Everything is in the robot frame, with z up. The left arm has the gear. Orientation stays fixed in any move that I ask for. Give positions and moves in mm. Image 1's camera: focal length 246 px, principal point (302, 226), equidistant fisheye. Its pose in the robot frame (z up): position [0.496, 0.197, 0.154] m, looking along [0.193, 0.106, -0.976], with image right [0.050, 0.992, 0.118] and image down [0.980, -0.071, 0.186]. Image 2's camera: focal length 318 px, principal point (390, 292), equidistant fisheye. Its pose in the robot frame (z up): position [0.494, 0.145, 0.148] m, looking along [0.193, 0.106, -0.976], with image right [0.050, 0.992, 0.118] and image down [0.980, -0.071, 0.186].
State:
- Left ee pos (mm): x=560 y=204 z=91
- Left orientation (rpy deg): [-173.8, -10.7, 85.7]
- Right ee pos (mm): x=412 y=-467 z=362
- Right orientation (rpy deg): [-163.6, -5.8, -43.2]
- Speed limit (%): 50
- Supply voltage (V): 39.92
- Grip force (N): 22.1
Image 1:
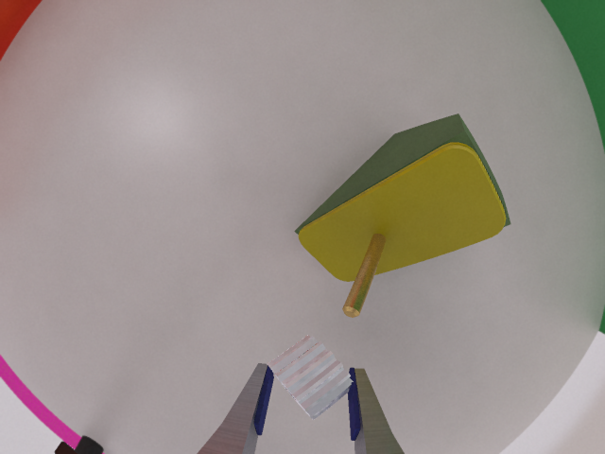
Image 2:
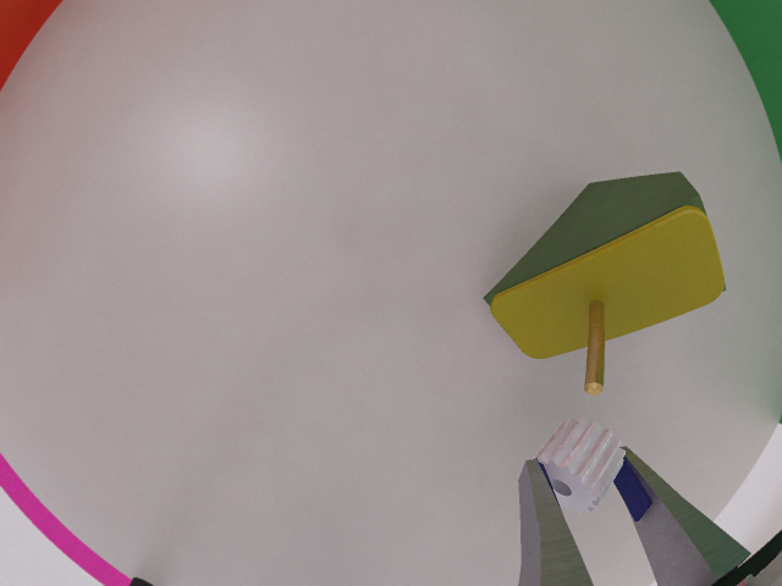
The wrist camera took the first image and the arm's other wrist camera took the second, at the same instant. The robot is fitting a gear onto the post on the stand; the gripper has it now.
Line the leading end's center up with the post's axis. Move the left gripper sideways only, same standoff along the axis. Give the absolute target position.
x=562 y=204 z=89
